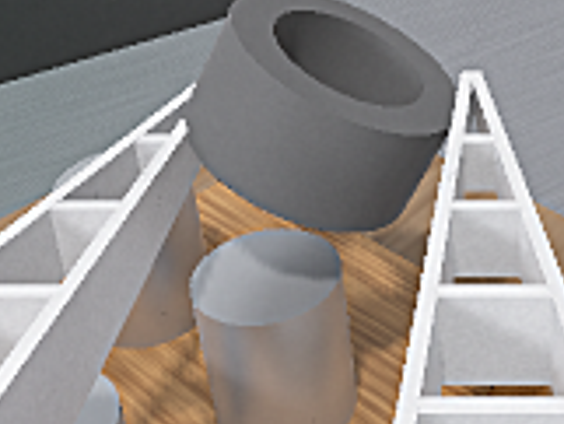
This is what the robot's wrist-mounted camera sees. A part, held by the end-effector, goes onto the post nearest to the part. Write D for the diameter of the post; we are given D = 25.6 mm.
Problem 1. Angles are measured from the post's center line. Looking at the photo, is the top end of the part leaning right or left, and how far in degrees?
Right, 29°
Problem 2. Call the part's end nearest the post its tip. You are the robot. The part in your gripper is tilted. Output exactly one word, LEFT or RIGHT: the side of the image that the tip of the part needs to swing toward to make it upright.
RIGHT
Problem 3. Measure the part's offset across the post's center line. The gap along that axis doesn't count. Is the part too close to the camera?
No.
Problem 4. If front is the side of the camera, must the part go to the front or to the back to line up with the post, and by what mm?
To the front, 8.0 mm.
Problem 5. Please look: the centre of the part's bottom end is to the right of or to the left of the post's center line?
right
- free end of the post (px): [266, 274]
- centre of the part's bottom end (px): [299, 153]
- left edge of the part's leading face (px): [182, 122]
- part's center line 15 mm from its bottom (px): [335, 84]
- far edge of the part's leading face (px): [290, 90]
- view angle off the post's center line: 51 degrees
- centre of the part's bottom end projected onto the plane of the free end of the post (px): [310, 237]
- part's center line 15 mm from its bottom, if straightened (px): [289, 78]
